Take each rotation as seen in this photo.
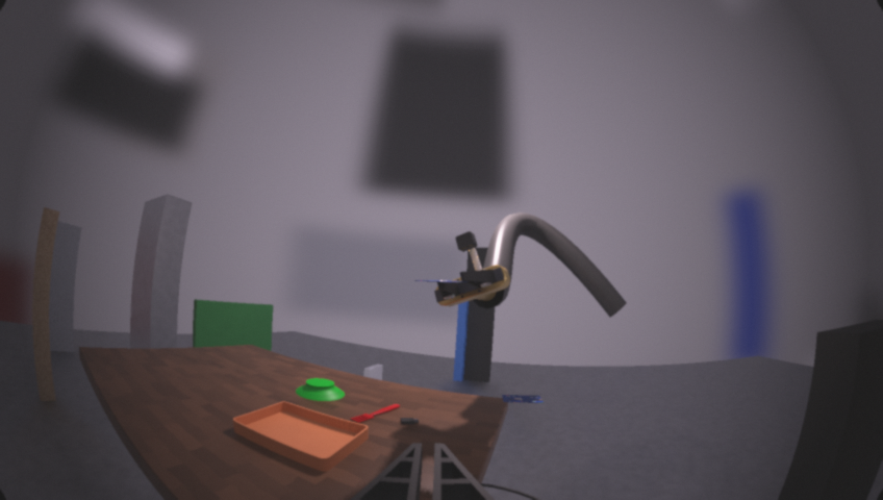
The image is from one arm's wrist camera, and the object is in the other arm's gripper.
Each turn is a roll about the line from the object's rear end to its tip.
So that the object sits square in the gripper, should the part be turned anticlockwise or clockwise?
Anticlockwise
